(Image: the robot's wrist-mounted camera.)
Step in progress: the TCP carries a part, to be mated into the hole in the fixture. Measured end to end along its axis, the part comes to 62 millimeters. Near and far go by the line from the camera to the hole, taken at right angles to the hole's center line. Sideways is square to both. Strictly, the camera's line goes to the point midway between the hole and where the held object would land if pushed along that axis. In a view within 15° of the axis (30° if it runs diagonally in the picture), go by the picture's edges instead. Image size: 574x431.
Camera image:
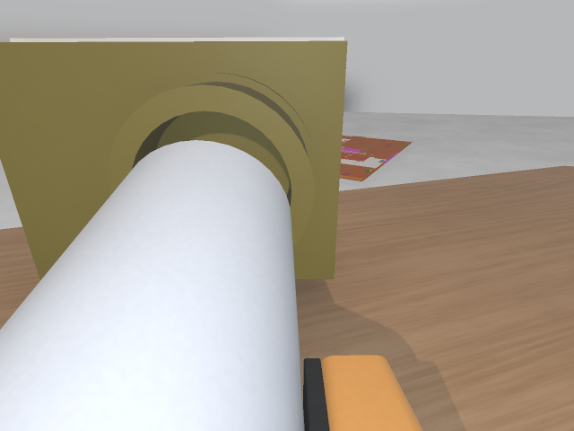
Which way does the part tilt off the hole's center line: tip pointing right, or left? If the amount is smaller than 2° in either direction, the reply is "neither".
left
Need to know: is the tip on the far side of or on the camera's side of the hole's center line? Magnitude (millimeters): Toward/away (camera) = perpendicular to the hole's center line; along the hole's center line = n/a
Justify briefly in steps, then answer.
Tip at (207, 220), hole at (212, 193)
Gap along the axis ≈ 6.7 mm
Pushed straight in, it lands at (213, 209)
Its miss has a component of 13.5 px away from the camera
Scale that way ≈ 3.87 px/mm
Offset = 13.5 / 3.87 = 3.5 mm
=> far side, 3.5 mm
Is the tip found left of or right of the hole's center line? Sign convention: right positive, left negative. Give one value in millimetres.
1.9
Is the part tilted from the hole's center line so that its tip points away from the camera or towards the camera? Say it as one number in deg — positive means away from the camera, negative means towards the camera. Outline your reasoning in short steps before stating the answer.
If it were straight, the part would be seen about 27° from end-on
It's seen about 35° from end-on
Its back end leans 35 - 27 = 8° away from the camera, so its tip points towards the camera
=> -8
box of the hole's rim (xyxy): [131, 112, 290, 262]
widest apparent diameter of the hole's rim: 163 px
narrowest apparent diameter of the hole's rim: 147 px
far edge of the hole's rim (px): (180, 254)
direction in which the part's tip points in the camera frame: [-0.02, -0.53, 0.85]
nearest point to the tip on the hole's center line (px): (206, 203)
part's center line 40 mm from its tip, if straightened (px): (138, 359)
